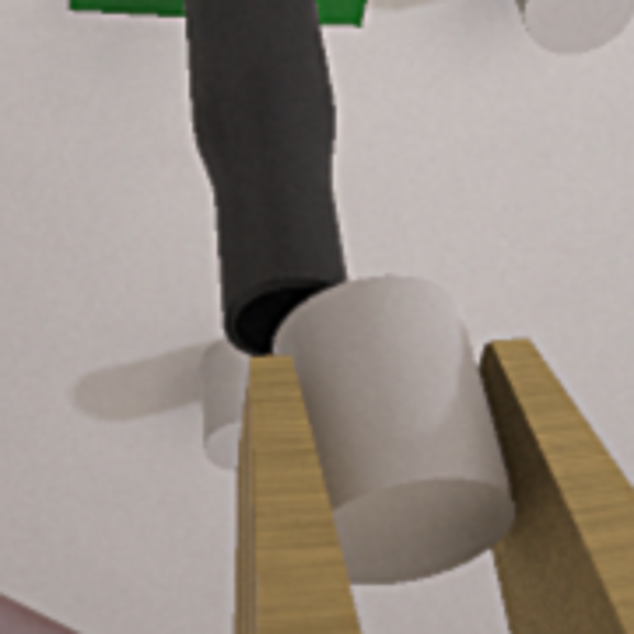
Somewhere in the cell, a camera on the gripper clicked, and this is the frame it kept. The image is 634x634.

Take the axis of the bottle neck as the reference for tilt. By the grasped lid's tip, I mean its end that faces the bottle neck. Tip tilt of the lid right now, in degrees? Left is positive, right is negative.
+2°
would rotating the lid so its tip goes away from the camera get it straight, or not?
yes
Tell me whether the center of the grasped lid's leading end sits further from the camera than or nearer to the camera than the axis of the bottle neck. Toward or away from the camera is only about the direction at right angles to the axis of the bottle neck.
Nearer
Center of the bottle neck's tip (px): (288, 322)
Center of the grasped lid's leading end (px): (368, 335)
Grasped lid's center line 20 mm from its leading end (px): (403, 503)
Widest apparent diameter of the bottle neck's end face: 131 px
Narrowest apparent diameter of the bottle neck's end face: 83 px
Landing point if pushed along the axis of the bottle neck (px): (361, 294)
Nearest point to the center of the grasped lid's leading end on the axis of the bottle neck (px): (293, 364)
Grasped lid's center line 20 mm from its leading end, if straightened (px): (394, 499)
